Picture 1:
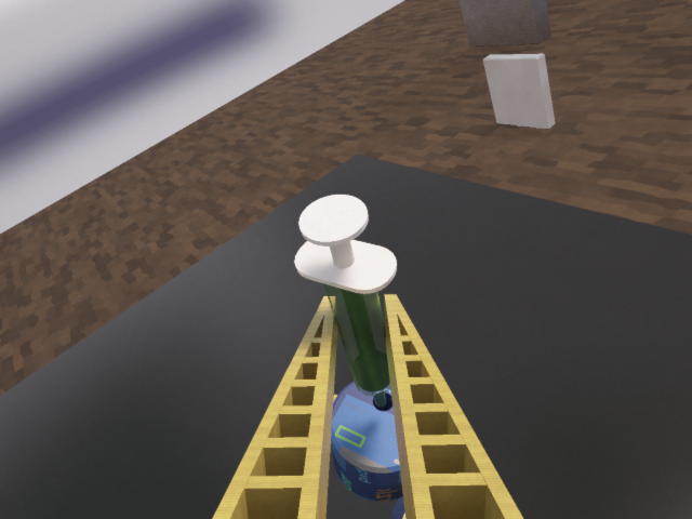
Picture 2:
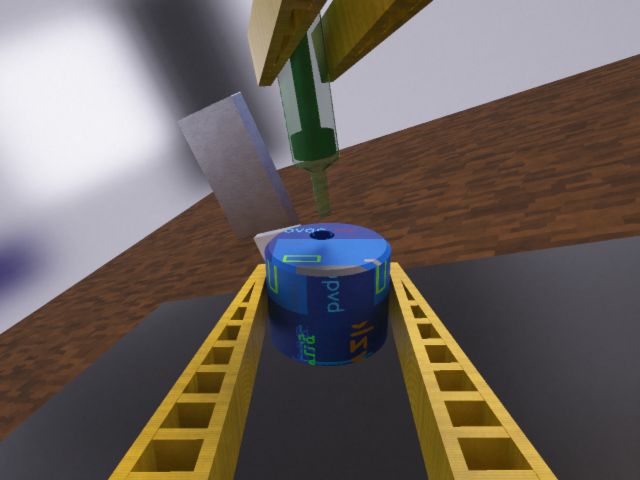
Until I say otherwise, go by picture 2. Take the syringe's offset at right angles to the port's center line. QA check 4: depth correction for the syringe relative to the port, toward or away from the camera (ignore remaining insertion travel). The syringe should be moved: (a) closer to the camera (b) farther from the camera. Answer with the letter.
b
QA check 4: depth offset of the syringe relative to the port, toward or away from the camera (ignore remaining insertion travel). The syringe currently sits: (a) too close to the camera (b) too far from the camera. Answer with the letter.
a
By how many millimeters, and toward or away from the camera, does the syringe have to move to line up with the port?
5 mm away from the camera.
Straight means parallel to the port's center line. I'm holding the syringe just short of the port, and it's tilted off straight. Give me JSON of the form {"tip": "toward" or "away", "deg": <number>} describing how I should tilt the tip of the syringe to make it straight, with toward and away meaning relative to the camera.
{"tip": "toward", "deg": 3}
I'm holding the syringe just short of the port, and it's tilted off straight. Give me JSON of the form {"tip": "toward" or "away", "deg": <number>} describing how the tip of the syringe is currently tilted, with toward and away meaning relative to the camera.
{"tip": "away", "deg": 3}
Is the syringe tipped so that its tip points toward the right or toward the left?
Its tip points toward the right.
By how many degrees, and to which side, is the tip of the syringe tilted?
7° to the right
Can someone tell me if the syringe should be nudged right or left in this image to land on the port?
It should be nudged left.
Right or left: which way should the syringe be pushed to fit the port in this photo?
It should be pushed to the left.
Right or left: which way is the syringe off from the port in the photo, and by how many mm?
Right, 1 mm
